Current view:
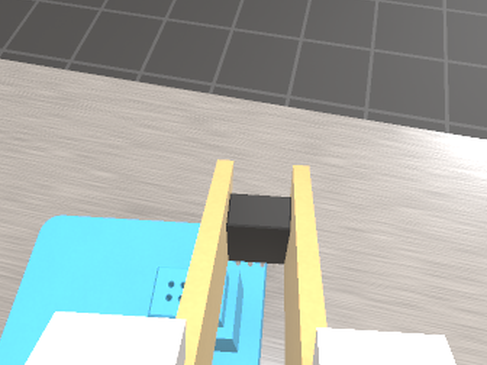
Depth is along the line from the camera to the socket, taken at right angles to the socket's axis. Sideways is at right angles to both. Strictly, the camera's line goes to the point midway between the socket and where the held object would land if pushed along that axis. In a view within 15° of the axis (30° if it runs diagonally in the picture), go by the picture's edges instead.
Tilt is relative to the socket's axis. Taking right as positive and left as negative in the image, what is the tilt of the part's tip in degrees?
-4°
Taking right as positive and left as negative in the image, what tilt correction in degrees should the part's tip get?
4°
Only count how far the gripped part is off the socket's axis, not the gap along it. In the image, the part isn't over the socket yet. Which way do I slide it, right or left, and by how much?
Left, 15.3 mm
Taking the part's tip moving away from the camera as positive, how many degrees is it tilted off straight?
-2°
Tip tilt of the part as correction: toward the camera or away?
As correction, the tip should be tilted 2° away from the camera.
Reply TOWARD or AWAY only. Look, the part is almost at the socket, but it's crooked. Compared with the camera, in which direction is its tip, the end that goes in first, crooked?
TOWARD
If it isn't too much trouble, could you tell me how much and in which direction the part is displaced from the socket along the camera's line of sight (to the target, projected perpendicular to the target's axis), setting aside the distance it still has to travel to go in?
1.0 mm away from the camera
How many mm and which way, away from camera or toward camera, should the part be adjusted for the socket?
1.0 mm toward the camera.
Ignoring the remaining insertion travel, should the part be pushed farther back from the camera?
No.
